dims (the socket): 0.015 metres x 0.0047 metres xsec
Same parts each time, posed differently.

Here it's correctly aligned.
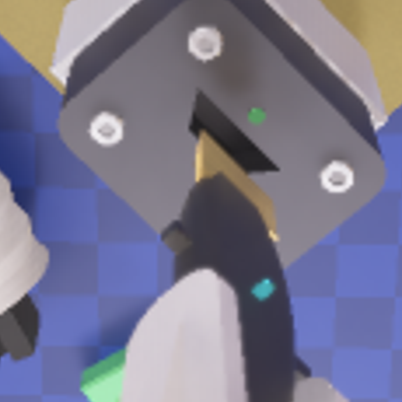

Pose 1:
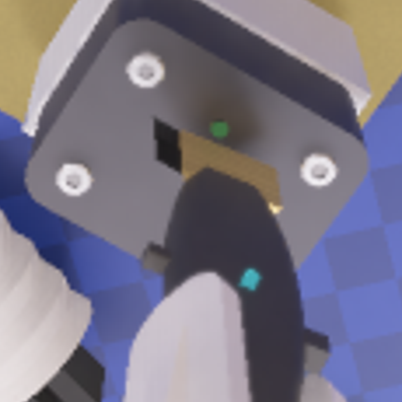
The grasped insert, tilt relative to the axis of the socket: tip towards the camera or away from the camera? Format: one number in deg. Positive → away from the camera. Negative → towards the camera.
-3

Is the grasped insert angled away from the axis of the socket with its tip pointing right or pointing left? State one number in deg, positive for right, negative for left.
-1
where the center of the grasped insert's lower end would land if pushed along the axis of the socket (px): (222, 149)
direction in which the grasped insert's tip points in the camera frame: [0.00, -0.38, 0.92]
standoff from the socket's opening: 3 mm

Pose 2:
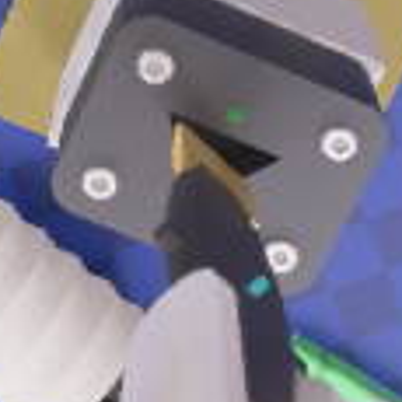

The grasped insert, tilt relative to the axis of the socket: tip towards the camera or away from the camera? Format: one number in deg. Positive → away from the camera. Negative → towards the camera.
-3

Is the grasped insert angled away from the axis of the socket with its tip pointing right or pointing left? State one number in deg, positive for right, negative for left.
-4
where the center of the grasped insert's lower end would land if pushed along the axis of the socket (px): (203, 145)
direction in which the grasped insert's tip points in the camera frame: [-0.06, -0.38, 0.92]
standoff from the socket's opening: 4 mm

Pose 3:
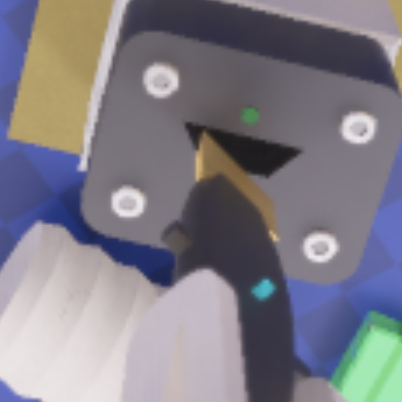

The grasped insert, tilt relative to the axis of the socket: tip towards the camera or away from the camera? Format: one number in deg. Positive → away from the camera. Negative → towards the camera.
0

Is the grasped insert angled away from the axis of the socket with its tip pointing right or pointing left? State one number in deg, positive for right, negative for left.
0
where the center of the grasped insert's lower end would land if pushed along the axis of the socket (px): (227, 159)
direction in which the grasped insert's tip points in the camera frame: [0.02, -0.34, 0.94]
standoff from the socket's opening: 4 mm

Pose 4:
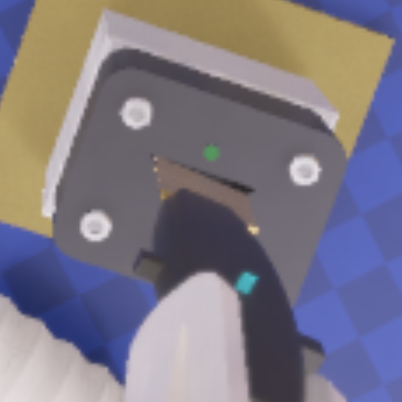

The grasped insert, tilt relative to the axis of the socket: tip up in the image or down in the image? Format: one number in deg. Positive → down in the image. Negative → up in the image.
-9

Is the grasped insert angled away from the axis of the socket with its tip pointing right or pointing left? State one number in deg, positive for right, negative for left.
-2
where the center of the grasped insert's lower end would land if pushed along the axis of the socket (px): (180, 138)
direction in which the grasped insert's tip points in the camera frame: [-0.09, -0.30, 0.95]
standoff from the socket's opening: 24 mm

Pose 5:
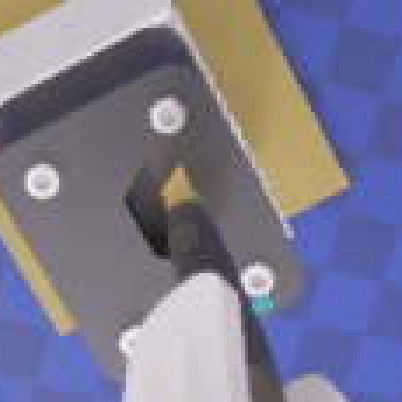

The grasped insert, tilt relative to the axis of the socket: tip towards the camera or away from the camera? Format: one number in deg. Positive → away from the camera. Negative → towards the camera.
4
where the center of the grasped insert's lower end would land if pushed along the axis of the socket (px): (185, 208)
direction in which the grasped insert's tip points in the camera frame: [-0.11, -0.21, 0.97]
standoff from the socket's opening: 1 mm

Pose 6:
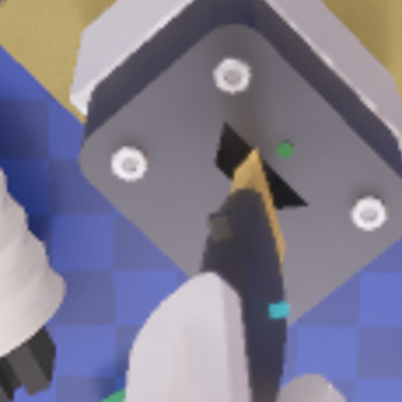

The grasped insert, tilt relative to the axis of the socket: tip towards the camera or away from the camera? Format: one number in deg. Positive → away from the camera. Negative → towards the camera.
5

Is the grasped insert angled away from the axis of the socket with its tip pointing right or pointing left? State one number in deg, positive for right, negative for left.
5
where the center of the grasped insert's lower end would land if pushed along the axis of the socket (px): (256, 190)
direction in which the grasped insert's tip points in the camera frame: [0.11, -0.26, 0.96]
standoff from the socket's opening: 2 mm

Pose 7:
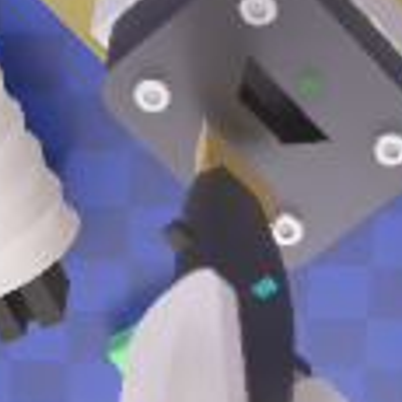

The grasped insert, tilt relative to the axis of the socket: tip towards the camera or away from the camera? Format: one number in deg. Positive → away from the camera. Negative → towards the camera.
0

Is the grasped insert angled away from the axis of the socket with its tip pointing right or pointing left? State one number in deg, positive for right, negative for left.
0
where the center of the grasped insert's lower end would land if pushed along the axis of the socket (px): (228, 148)
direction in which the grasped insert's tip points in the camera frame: [0.02, -0.37, 0.93]
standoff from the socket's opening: 4 mm
